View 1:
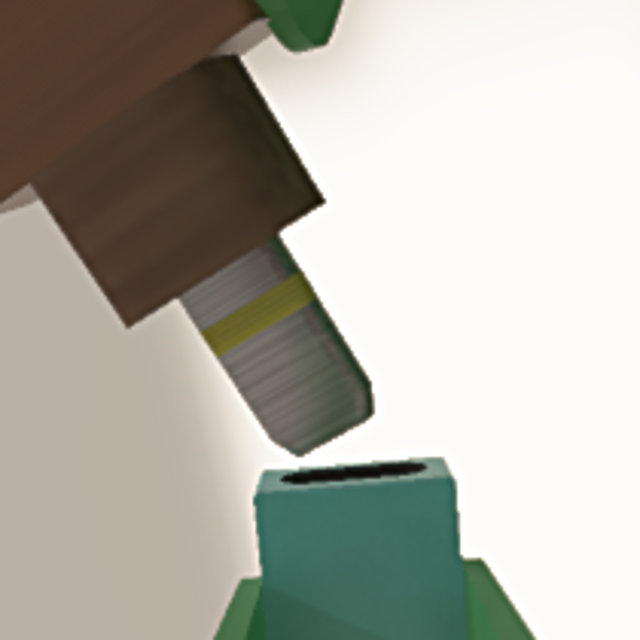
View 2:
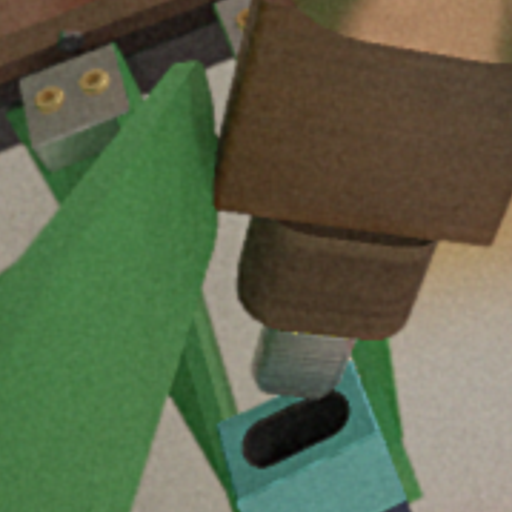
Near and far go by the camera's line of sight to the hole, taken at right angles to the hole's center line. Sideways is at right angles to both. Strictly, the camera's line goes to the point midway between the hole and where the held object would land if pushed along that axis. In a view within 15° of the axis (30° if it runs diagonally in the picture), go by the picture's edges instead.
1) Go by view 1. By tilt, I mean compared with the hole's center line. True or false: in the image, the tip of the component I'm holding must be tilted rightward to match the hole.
False
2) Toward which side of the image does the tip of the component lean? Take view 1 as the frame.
Right
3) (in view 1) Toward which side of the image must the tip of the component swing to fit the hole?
Left
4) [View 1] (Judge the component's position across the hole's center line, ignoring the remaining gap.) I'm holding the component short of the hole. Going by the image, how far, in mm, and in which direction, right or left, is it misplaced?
1.4 mm, left
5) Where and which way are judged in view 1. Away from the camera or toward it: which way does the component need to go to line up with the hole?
away
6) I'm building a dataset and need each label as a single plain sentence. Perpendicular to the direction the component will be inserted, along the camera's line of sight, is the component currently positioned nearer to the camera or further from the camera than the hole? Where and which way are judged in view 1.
It is positioned nearer to the camera.
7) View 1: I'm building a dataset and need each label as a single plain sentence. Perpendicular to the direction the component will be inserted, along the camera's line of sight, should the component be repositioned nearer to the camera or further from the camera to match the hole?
It should be repositioned further from the camera.
